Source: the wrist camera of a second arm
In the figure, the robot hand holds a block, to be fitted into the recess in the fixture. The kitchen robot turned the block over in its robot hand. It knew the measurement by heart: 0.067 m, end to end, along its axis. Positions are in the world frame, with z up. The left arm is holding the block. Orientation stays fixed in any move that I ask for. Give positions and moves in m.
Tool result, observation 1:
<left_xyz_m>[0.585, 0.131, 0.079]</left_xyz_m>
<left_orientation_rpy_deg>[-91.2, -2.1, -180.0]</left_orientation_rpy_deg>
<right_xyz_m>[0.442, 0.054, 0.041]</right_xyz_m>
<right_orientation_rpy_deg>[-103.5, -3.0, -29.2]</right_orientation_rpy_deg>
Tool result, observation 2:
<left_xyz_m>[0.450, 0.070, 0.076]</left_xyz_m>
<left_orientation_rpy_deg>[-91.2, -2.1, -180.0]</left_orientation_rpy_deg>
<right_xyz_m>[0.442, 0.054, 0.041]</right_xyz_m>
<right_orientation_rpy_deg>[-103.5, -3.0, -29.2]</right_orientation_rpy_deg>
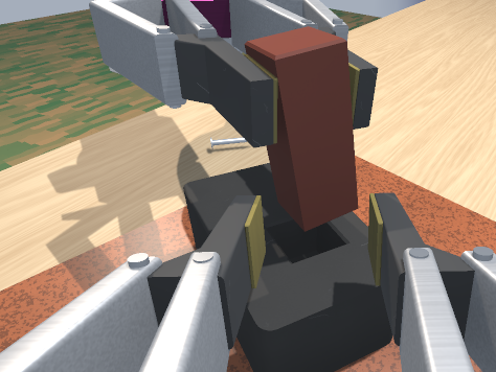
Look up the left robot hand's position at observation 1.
[0.585, 0.131, 0.079]

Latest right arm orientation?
[-103.5, -3.0, -29.2]
